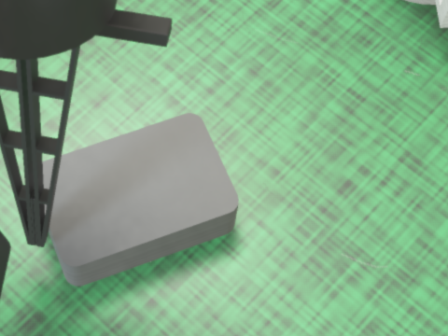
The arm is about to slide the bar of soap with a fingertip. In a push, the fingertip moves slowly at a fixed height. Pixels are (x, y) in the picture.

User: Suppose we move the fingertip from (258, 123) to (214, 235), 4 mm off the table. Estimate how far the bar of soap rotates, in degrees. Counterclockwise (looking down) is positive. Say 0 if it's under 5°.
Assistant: -22
